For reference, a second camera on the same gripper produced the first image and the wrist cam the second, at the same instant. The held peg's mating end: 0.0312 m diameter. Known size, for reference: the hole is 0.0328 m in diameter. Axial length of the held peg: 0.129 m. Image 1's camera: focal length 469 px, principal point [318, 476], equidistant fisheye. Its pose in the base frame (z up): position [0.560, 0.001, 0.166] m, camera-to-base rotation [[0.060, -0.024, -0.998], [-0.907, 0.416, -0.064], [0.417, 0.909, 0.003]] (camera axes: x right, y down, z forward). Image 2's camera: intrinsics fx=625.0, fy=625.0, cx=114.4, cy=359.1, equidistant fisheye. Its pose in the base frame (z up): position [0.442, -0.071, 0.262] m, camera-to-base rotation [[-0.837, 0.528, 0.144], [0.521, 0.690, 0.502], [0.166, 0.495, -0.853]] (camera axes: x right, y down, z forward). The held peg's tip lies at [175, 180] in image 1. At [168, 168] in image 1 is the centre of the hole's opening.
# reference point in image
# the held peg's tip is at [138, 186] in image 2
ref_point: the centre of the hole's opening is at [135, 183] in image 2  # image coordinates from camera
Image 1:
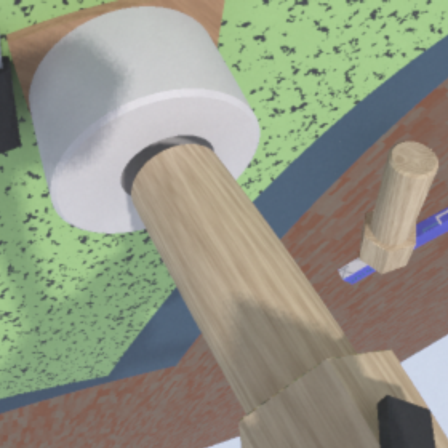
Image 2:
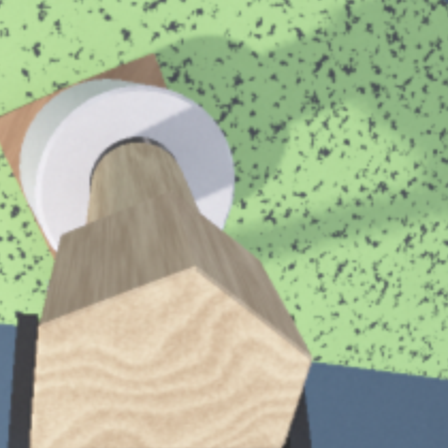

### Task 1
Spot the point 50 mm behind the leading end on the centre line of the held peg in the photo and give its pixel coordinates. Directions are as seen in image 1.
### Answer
[239, 282]
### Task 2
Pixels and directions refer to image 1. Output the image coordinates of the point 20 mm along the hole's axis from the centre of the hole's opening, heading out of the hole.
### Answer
[186, 212]
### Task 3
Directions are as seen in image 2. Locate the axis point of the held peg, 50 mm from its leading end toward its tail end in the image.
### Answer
[144, 234]
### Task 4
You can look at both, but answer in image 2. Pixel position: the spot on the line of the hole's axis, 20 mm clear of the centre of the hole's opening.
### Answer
[153, 195]
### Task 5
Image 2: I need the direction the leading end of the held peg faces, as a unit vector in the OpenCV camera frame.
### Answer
[0.00, -0.51, 0.86]
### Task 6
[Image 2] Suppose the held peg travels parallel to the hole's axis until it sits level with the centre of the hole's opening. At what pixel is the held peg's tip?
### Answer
[132, 183]
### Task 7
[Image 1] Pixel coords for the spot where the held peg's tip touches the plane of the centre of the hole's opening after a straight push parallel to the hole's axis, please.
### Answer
[169, 166]
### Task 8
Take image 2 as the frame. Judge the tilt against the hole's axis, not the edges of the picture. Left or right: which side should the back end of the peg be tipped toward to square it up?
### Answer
Right
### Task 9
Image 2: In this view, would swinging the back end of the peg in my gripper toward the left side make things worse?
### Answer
Yes
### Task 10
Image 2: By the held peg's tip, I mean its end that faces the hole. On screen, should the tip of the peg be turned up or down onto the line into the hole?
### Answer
down
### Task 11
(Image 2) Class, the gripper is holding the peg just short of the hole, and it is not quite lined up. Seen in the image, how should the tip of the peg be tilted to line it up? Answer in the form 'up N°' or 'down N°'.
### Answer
down 2°
